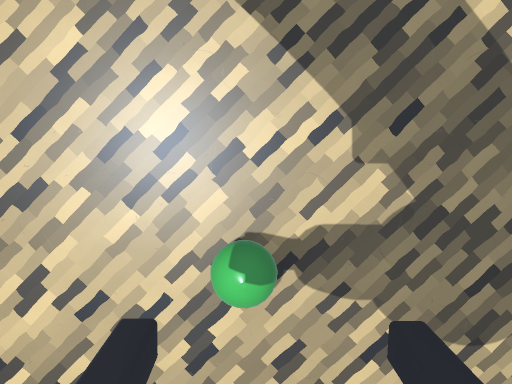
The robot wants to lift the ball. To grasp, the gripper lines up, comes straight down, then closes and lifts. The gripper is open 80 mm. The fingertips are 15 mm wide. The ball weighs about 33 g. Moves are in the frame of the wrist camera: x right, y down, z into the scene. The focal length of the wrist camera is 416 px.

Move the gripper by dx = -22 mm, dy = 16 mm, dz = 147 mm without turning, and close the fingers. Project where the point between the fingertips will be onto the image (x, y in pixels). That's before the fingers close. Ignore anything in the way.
[233, 288]

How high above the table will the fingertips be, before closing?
28 mm

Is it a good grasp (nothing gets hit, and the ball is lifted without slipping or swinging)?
Yes
